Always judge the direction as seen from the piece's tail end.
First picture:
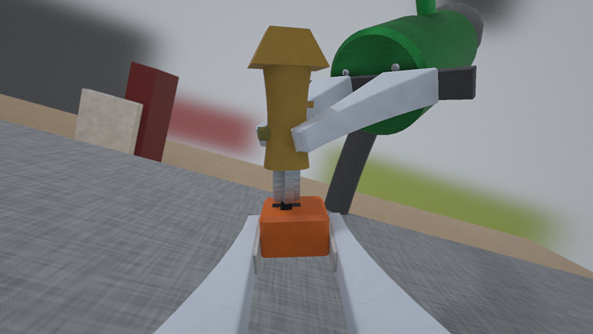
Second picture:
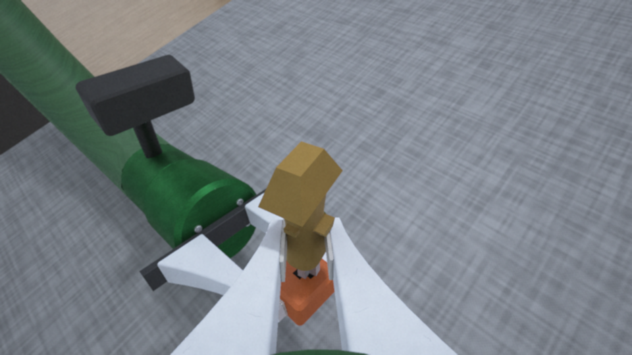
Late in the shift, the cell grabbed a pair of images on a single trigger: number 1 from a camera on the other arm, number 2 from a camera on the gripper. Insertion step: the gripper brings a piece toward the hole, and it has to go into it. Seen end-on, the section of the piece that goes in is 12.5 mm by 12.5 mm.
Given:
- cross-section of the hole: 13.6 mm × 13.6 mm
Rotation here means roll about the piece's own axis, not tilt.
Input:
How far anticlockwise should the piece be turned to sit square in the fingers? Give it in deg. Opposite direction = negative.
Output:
+32
